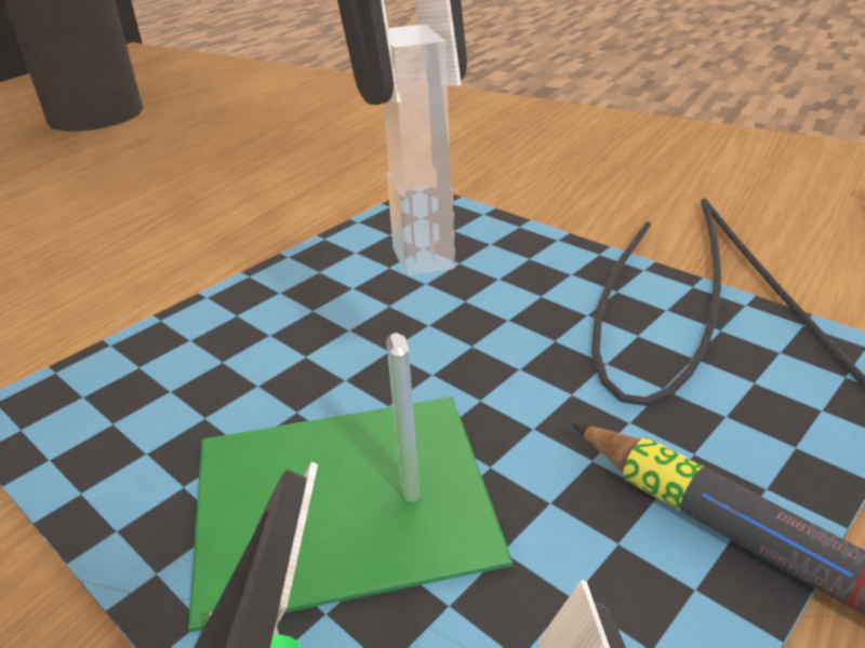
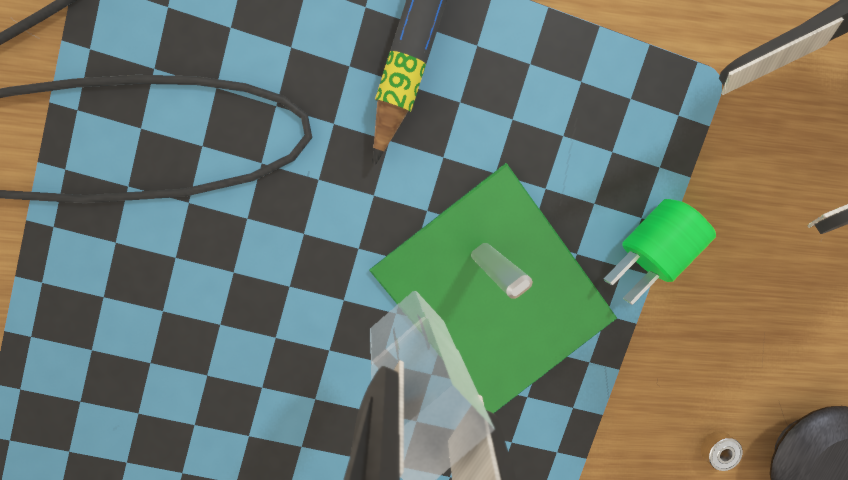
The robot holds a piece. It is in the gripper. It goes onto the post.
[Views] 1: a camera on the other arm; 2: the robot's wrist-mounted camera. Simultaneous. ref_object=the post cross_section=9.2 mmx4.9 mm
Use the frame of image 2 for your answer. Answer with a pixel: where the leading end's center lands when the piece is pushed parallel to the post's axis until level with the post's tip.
(406, 322)
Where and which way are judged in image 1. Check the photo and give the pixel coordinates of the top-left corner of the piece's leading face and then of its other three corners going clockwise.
(392, 247), (438, 240), (455, 269), (407, 277)
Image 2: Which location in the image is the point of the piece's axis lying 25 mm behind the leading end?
(415, 359)
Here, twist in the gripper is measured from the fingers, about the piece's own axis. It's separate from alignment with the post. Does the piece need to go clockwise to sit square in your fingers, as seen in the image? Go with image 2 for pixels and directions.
No
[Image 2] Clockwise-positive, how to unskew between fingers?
-22.0°
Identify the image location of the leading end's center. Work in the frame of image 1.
(423, 258)
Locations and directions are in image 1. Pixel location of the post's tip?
(396, 340)
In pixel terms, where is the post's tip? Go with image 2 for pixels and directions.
(520, 288)
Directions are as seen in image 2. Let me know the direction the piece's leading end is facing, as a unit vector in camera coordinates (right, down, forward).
[-0.11, -0.18, 0.98]
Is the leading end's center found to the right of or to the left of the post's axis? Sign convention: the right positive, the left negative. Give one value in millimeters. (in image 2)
-36.1
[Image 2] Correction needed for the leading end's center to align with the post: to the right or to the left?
right
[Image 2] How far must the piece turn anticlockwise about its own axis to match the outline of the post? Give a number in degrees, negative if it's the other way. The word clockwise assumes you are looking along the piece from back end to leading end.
-3.3
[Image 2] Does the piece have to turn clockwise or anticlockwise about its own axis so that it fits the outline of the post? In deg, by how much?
3.3° clockwise
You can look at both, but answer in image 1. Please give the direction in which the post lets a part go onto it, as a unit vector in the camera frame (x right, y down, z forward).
[0.05, 0.82, 0.57]
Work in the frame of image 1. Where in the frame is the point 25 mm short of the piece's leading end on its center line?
(418, 178)
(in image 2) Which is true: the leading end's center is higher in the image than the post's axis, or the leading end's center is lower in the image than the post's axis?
lower
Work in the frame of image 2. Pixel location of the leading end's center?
(407, 326)
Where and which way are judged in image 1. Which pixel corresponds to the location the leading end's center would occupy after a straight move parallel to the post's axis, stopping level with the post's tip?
(423, 267)
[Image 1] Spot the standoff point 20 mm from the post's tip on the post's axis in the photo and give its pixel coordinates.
(390, 273)
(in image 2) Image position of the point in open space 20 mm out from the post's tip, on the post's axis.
(542, 307)
